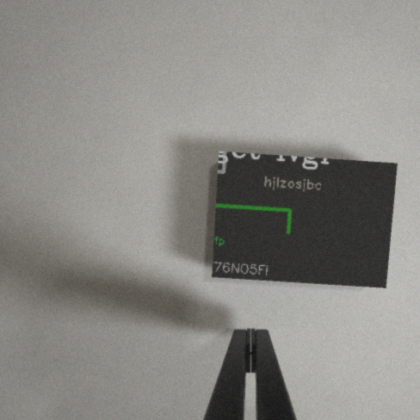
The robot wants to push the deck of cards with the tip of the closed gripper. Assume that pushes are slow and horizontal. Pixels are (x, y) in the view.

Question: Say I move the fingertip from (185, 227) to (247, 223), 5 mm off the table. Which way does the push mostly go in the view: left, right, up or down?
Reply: right

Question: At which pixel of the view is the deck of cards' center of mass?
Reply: (300, 220)

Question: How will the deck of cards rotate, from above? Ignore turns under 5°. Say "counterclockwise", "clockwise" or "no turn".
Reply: no turn
